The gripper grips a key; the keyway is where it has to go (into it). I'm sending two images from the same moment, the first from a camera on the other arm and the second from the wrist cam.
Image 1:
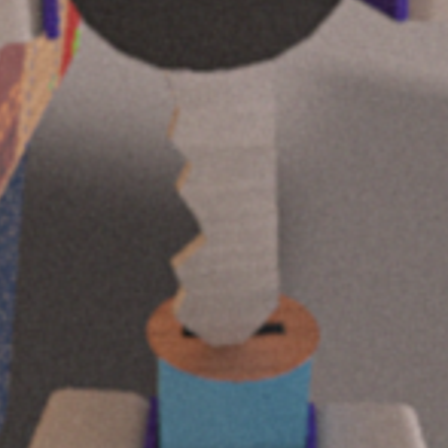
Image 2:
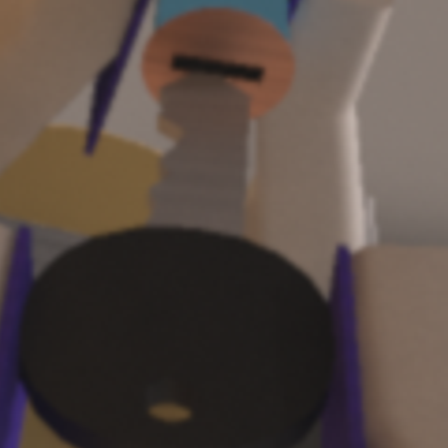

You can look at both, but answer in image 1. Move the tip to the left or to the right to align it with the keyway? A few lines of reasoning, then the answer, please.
Tip at (226, 339), keyway at (233, 330)
Gap along the axis ≈ 0.3 mm
Pushed straight in, it lands at (226, 342)
Its miss has a component of 7.6 px to the left
Scale that way ≈ 11.8 px/mm
Offset = 7.6 / 11.8 = 0.6 mm
Answer: right
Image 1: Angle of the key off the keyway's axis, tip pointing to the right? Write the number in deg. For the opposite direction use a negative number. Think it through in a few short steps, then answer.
Tip at (226, 339)
20 mm back along its center line: (215, 109)
If it were straight, that would be at (231, 119)
The difference has a component of 16.4 px to the left
At about 13.07 px/mm, that's 16.4 / 13.07 = 1.3 mm
Its tail end leans asin(1.3 / 20) = 4° that way, so its tip points to the right
Answer: 4
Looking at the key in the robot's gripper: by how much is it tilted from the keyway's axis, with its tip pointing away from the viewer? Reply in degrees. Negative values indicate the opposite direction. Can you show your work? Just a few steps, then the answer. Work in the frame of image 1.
Tip at (226, 339)
20 mm back along its center line: (215, 109)
If it were straight, that would be at (231, 119)
The difference has a component of 10.9 px away from the viewer
At about 5.01 px/mm, that's 10.9 / 5.01 = 2.2 mm
Its tail end leans asin(2.2 / 20) = 6° that way, so its tip points toward the viewer
Answer: -6
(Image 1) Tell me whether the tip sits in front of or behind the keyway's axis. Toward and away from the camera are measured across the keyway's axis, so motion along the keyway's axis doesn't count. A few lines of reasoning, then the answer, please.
Image 1: tip at (226, 339), keyway at (233, 330)
Image 2: tip at (205, 82), keyway at (217, 68)
Let g be the gap along the axis, d the offset away from image 1's camera, and s the offset to the right in image 1
s ≈ -0.6 mm
In image 1 it looks -0.7 mm out along the axis: 0.83 g + 0.56 d = -0.7
In image 2 it looks 1.4 mm out along the axis: 0.65 g - 0.73 d + 0.2 s = 1.4
Solving: g = 0.4 mm, d = -1.8 mm
Answer: in front
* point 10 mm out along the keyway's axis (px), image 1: (237, 228)
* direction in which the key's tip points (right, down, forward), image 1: [0.05, 0.95, 0.29]
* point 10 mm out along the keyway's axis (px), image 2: (215, 140)
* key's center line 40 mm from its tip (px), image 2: (172, 389)
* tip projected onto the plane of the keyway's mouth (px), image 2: (206, 79)
